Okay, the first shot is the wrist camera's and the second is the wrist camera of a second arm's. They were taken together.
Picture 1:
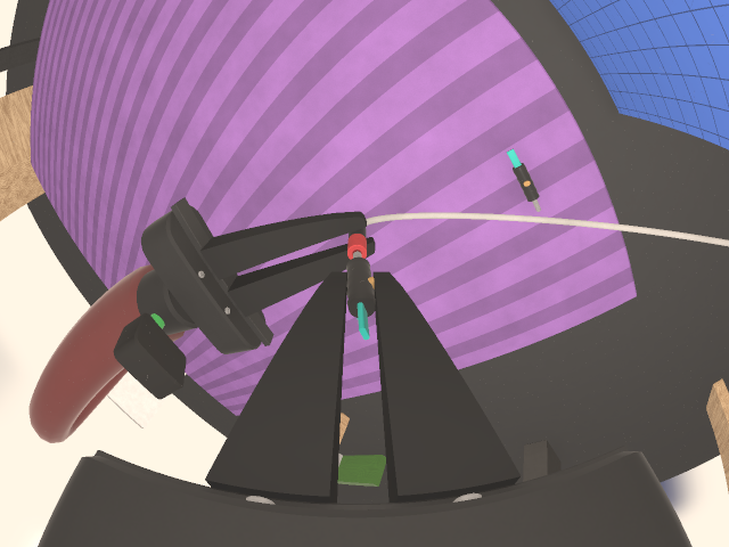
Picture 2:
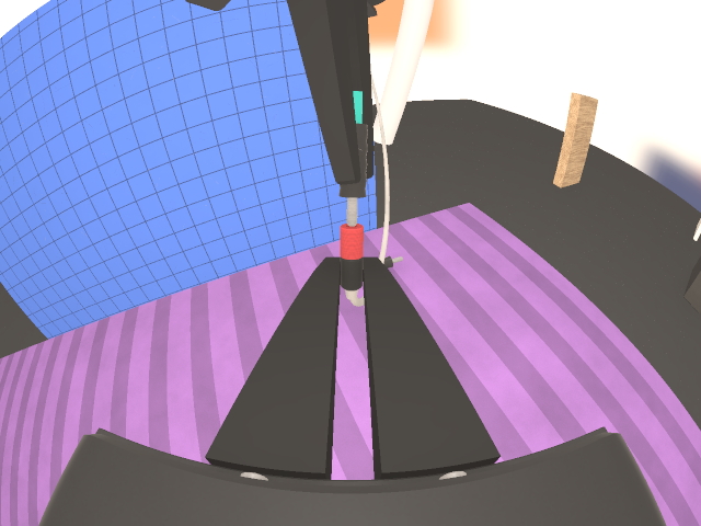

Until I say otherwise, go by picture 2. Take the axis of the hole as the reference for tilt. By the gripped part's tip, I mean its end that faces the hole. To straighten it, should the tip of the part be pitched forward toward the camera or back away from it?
The tip should be pitched back away from the camera.
